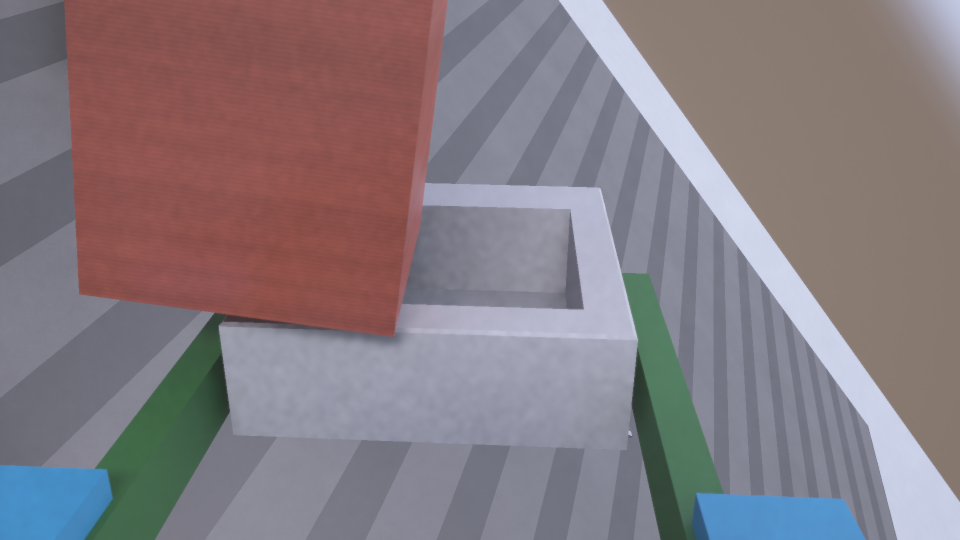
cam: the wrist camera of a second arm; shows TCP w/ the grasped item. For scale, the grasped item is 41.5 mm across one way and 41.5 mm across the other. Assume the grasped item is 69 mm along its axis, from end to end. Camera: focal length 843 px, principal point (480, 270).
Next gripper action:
Tilt the grasped item's rear end 8 degrees to the left, pivoting on its tip. Move the grasped item 28.5 mm to the right and 8.6 mm away from the viewer. Then guide it straight in.
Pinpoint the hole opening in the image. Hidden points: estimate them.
(452, 249)
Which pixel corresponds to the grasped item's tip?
(275, 255)
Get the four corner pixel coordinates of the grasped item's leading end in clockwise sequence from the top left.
(79, 294), (185, 194), (419, 227), (393, 336)
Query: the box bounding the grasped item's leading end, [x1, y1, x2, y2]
[79, 194, 419, 336]
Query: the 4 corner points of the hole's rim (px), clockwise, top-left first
(353, 203), (570, 209), (584, 309), (300, 300)
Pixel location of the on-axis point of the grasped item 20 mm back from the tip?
(281, 130)
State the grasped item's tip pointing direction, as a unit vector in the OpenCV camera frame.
[-0.14, 0.91, 0.39]
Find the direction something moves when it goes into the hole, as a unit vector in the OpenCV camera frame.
[-0.01, 0.91, 0.42]
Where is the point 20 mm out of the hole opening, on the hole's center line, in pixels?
(452, 134)
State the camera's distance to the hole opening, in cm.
14.4 cm
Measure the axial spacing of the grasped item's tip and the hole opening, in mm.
4.0
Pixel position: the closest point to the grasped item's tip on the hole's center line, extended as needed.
(452, 227)
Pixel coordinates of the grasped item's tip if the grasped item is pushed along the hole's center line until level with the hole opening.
(277, 279)
